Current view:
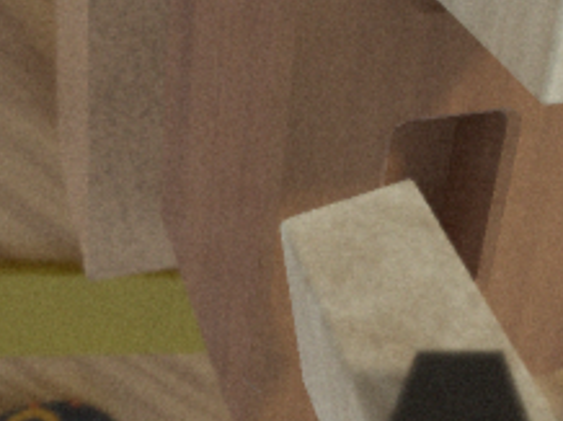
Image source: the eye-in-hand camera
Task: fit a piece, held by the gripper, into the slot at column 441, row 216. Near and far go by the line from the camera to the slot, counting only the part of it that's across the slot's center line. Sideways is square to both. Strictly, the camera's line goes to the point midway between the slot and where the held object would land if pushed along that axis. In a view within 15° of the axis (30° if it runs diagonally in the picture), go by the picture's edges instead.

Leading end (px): [354, 282]
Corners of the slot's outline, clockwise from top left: [397, 128], [515, 115], [479, 292], [370, 314]
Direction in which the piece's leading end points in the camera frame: [-0.42, -0.54, 0.73]

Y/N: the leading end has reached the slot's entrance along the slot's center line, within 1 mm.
No
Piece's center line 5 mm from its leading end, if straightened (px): [378, 326]
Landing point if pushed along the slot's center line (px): [308, 199]

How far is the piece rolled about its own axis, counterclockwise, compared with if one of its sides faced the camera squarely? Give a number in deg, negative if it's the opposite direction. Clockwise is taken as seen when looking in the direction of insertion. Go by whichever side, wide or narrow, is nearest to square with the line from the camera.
-13

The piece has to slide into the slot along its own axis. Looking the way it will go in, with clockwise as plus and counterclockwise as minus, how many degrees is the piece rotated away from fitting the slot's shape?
-13°

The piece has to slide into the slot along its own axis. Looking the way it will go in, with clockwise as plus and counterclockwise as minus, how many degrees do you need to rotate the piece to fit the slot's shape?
+13°

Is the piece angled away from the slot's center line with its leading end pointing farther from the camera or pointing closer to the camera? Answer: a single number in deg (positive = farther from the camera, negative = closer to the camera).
-6

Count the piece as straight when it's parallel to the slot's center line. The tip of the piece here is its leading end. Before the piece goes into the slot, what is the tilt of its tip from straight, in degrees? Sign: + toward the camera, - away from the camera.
+6°

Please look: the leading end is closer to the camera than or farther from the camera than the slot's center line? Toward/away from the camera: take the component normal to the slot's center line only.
Closer

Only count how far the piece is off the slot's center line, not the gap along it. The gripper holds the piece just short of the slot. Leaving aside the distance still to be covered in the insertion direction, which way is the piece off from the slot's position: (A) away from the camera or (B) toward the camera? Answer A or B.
B

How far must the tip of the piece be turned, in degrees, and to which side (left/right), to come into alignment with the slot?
3 degrees, left

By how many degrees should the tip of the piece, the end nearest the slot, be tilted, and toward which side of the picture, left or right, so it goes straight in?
3° to the left
